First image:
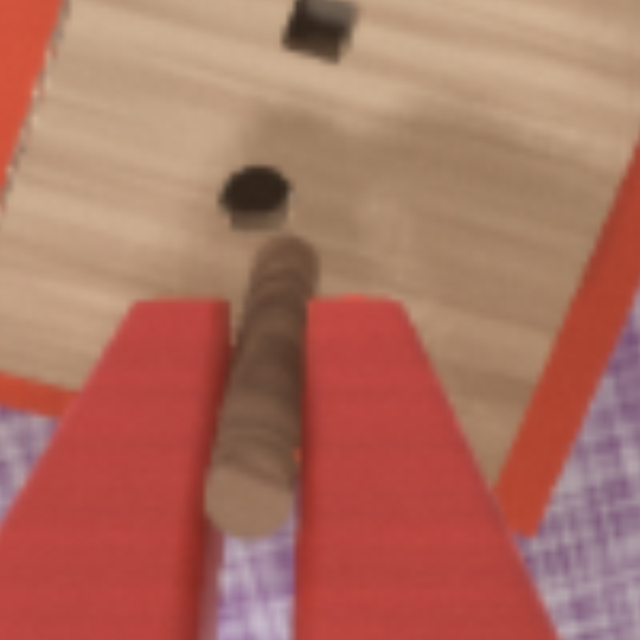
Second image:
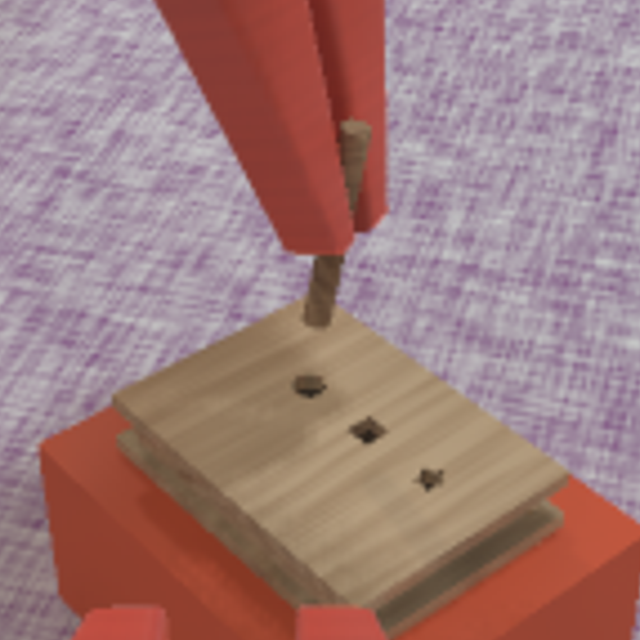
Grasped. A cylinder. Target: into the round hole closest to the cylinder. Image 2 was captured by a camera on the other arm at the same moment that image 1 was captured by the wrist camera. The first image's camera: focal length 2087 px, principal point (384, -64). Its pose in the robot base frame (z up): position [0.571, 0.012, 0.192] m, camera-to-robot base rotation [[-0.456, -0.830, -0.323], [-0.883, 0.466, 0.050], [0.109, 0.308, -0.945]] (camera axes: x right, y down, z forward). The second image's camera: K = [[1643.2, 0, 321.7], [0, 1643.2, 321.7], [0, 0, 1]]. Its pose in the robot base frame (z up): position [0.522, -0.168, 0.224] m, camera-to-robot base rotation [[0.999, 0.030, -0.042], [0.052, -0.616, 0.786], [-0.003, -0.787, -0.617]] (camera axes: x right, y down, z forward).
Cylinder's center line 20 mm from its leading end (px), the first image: (267, 382)
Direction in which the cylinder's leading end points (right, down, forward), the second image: [-0.17, 0.80, 0.58]
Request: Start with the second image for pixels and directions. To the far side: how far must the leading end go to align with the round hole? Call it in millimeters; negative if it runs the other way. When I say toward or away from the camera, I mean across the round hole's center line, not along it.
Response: +2
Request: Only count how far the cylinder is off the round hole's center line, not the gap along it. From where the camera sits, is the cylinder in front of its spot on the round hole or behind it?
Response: in front
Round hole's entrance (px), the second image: (309, 385)
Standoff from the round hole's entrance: 15 mm
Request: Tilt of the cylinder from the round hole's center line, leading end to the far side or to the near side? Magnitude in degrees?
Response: Near side, 2 deg
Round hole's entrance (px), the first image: (257, 199)
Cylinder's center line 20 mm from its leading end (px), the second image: (338, 214)
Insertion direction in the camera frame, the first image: [-0.11, -0.31, 0.95]
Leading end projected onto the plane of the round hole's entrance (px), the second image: (317, 393)
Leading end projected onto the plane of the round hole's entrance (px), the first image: (272, 173)
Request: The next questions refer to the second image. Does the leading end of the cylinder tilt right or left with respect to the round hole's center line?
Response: Left
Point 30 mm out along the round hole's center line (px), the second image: (308, 235)
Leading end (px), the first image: (286, 266)
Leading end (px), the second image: (316, 320)
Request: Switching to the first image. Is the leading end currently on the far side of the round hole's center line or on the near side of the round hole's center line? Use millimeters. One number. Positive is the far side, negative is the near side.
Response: -2
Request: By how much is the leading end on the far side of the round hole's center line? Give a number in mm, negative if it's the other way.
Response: -2
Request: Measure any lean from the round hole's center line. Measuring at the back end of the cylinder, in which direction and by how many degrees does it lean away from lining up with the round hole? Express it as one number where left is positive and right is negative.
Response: +6°
